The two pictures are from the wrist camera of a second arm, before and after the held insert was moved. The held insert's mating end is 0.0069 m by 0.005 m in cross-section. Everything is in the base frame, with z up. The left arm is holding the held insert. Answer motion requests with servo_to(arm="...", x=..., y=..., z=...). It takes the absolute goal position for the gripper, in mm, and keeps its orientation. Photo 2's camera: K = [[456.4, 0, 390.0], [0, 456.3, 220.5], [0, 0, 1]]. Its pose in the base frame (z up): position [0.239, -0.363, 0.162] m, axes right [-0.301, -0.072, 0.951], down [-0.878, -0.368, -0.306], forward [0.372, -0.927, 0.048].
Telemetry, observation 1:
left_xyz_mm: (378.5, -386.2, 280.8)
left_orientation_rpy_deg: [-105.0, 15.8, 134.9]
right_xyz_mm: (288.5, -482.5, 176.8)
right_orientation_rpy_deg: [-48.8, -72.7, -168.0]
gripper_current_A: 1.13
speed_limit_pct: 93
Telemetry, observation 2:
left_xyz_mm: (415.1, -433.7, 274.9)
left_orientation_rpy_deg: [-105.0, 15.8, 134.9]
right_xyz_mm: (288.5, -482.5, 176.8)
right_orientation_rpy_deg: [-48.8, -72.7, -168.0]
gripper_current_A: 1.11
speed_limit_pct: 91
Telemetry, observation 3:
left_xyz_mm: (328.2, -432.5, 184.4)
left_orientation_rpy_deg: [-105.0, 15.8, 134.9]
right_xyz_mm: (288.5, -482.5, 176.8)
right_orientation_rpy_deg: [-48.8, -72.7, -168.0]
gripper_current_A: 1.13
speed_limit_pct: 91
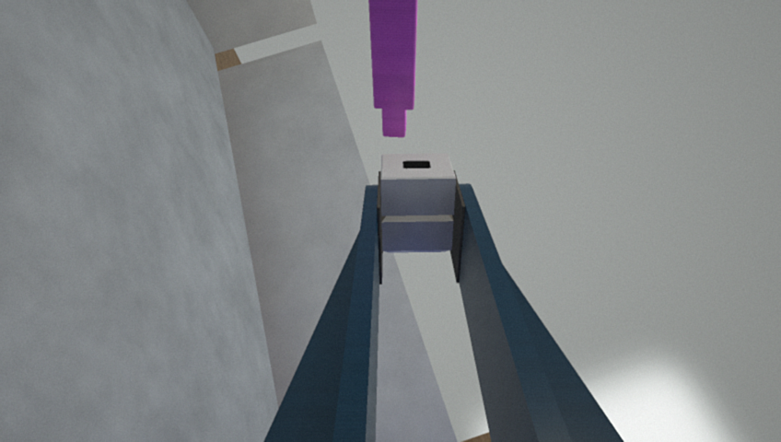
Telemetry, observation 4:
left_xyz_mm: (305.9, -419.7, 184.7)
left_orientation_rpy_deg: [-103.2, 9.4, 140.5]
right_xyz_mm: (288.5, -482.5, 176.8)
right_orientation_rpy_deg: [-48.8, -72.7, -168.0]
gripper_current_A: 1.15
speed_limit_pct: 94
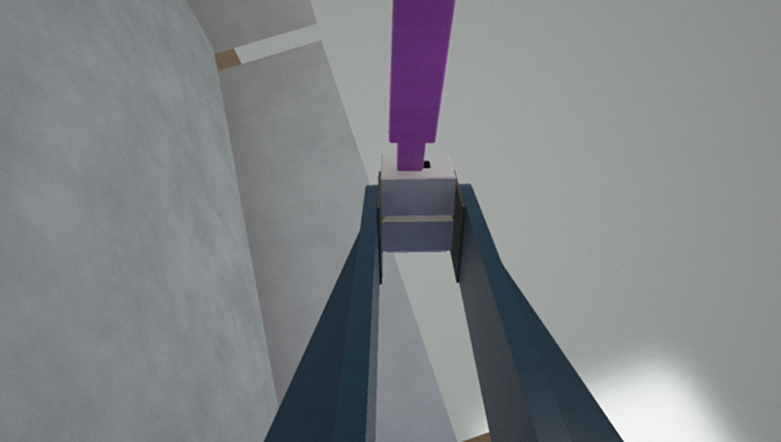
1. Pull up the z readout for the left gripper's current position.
184.7 mm
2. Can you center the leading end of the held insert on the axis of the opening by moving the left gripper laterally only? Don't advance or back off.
servo_to(arm="left", x=307.5, y=-421.7, z=187.2)
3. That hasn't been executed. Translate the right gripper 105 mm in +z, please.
servo_to(arm="right", x=288.5, y=-482.5, z=281.8)
